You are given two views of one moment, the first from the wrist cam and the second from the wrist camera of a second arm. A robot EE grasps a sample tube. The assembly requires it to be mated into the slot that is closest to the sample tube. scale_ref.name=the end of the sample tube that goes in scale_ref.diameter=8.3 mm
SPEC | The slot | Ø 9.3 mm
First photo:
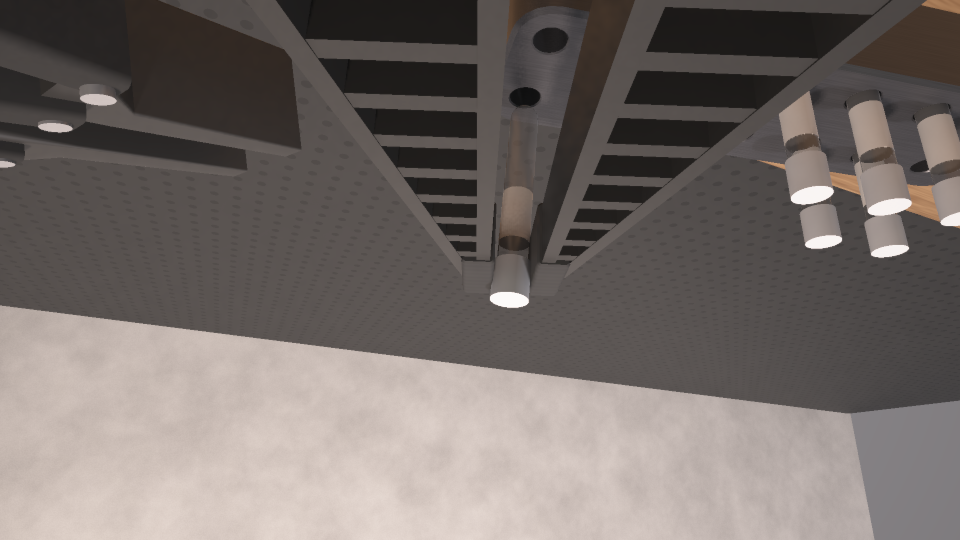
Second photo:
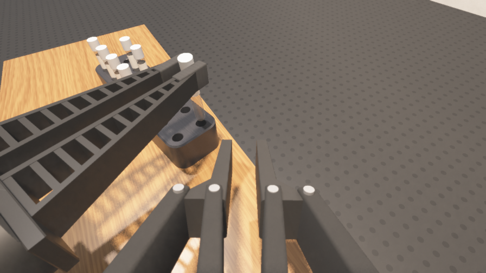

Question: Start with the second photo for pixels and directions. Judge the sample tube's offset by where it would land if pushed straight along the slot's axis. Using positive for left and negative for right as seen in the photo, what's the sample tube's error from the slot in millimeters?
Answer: -1.0 mm

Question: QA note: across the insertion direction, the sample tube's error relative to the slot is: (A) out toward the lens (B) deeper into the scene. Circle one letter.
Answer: B

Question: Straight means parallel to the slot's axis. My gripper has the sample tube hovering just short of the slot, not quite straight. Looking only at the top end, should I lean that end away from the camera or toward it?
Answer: Away from the camera.

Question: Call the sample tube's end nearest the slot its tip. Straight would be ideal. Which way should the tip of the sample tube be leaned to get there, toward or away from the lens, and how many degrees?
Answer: Toward the lens, 5.5°
